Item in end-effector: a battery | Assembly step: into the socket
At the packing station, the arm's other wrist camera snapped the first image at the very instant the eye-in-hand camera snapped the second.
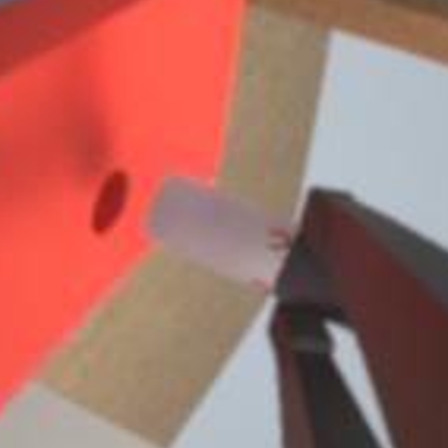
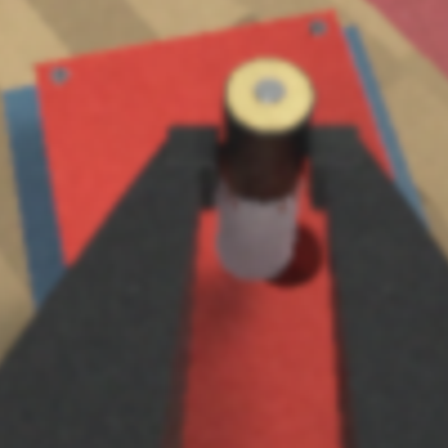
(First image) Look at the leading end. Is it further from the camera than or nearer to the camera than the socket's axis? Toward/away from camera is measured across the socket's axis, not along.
nearer
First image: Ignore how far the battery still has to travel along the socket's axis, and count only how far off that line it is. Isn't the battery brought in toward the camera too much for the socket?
Yes
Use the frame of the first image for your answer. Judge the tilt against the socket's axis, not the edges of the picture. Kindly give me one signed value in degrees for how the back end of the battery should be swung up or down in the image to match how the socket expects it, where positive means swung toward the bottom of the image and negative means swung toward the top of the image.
-2.5°
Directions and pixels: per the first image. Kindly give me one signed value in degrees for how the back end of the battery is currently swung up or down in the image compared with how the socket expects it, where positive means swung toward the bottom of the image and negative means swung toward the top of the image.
+2.5°
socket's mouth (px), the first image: (112, 202)
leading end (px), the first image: (161, 203)
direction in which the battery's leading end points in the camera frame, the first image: [-0.83, -0.38, 0.40]
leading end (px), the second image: (253, 247)
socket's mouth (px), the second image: (286, 253)
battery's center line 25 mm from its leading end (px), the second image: (260, 178)
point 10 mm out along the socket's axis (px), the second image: (287, 229)
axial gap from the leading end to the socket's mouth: 13.6 mm
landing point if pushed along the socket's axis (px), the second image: (252, 279)
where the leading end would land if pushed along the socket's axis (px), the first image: (104, 180)
